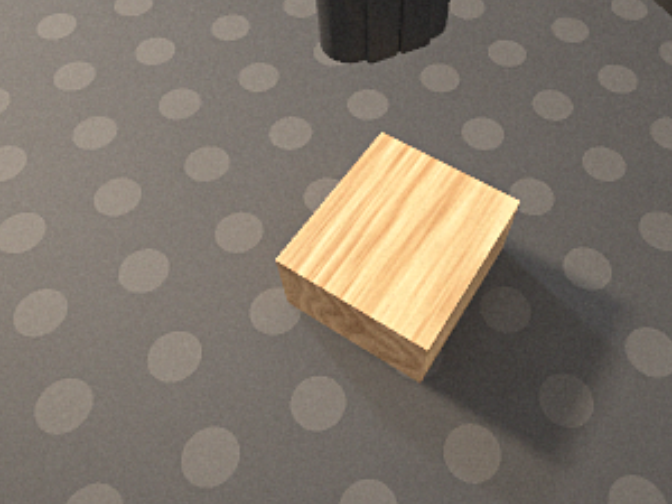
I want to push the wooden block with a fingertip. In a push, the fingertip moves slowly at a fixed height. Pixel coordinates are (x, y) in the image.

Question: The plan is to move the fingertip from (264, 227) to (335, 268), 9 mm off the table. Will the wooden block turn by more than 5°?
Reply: Yes.
